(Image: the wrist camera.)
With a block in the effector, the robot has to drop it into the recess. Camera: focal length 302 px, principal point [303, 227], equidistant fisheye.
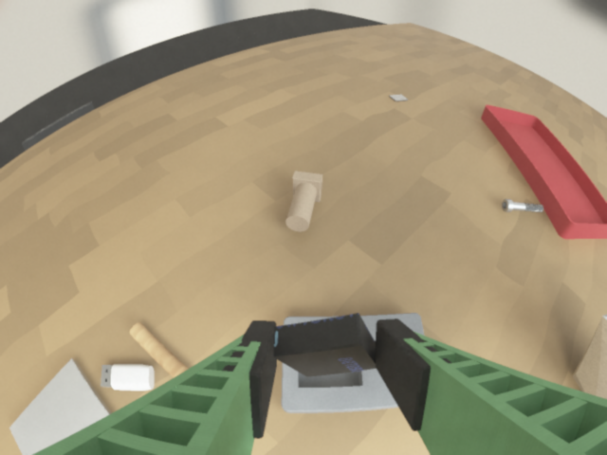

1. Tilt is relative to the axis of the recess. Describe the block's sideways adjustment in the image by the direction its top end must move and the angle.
Right, 22.3°

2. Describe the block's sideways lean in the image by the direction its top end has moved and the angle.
Left, 22.3°

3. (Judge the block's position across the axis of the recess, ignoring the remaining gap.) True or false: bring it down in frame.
False

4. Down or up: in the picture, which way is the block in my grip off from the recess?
down
